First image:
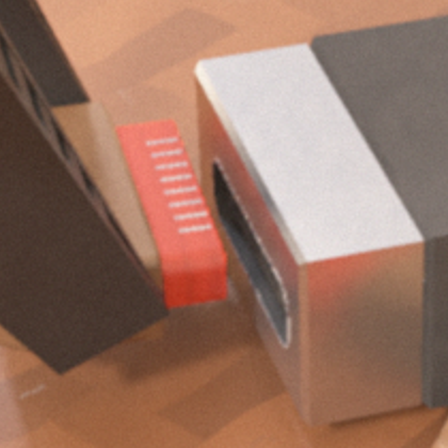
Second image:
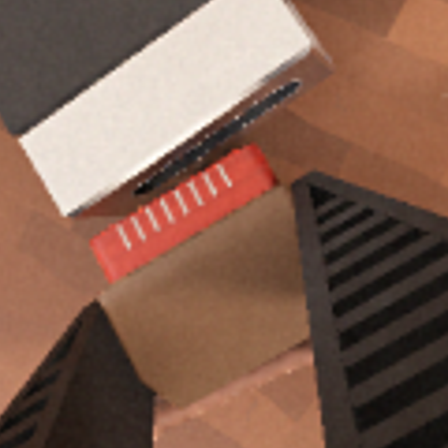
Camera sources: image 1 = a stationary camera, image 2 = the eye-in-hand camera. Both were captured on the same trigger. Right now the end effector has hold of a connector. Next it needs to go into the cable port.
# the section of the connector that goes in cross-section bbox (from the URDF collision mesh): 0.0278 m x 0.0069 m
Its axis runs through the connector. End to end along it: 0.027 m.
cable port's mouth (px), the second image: [216, 139]
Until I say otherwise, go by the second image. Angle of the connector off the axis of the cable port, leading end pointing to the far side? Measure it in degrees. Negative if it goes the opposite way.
-1
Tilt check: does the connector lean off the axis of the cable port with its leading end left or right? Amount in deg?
3° right
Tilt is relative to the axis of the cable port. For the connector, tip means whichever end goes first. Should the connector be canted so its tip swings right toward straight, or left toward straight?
Left
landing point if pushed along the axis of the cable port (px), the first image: [225, 202]
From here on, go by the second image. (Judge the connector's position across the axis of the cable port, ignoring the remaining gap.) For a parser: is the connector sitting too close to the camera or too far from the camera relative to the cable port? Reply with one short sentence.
It is too far from the camera.
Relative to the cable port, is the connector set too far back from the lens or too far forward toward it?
Too far back from the lens, 2.0 mm.
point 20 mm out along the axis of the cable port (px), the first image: [69, 283]
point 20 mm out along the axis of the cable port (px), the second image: [292, 258]
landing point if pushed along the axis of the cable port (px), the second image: [162, 176]
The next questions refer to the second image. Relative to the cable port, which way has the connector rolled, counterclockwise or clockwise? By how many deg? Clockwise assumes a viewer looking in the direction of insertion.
2° clockwise
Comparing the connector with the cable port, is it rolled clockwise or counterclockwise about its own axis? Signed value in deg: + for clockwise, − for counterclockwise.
2
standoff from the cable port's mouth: 3.0 mm
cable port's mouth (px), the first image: [249, 250]
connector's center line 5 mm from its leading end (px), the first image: [155, 213]
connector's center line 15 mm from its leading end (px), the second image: [224, 286]
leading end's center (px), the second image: [173, 193]
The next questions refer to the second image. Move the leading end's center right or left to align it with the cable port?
right
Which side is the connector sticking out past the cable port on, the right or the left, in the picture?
left
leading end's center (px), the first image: [199, 207]
